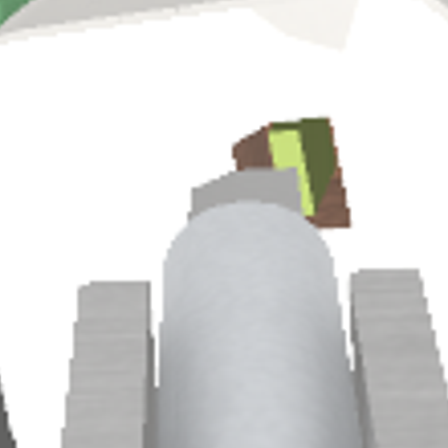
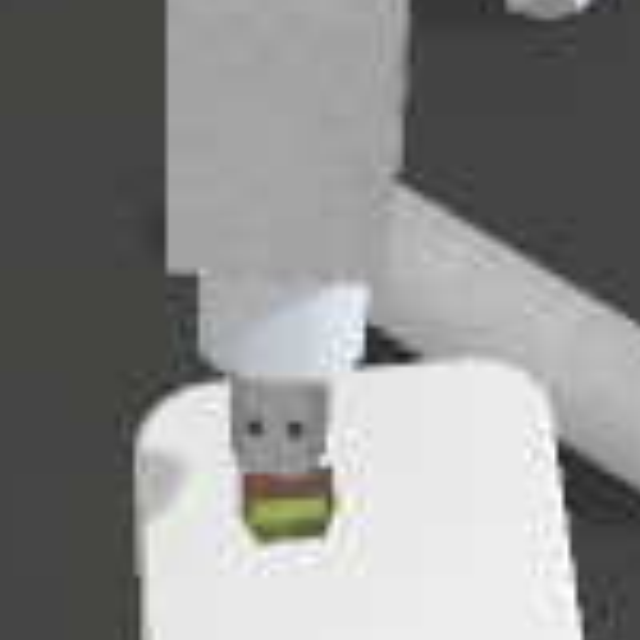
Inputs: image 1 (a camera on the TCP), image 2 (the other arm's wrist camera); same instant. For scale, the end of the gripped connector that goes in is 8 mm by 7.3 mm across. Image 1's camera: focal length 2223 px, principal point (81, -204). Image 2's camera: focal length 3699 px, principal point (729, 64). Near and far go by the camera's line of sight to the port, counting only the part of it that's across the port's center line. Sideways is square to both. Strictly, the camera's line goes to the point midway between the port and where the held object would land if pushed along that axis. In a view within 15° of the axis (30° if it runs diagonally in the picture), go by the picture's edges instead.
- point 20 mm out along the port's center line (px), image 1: (238, 280)
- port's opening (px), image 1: (289, 177)
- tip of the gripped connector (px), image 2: (278, 448)
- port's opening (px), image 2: (288, 504)
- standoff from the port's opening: 10.3 mm
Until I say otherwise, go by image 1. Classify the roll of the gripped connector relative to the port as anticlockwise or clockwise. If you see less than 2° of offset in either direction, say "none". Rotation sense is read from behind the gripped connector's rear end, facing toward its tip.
clockwise
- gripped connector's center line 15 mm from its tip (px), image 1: (251, 324)
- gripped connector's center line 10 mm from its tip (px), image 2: (281, 360)
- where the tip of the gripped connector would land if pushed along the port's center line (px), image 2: (285, 517)
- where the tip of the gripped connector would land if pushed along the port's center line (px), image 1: (271, 175)
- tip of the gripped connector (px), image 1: (245, 224)
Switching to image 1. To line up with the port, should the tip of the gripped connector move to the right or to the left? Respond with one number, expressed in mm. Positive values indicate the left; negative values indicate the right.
-1.2
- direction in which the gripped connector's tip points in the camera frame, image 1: [0.05, -0.21, 0.98]
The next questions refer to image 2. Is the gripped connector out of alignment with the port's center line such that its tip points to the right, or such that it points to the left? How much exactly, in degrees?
5.6° left
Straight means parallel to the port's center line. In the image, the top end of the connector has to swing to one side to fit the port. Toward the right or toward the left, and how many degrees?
Toward the left, 5.6°
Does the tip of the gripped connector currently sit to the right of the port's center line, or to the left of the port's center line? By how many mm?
0.3 mm left
